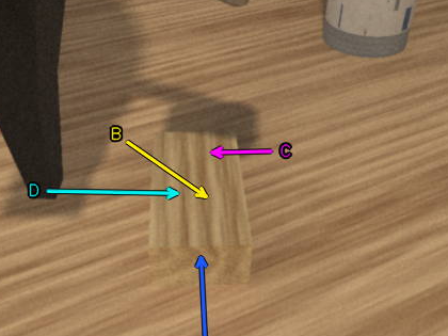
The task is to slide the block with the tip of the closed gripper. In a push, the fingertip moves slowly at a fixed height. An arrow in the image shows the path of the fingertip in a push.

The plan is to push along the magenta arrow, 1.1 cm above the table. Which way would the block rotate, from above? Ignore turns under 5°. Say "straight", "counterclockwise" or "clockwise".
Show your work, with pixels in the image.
The push goes from [270, 151] to [212, 152].
In the image, it goes mostly left.
The center of mass is at [197, 201].
The push's line passes above the center of mass.
Pushing left, above the center of mass, turns it counterclockwise.
Answer: counterclockwise
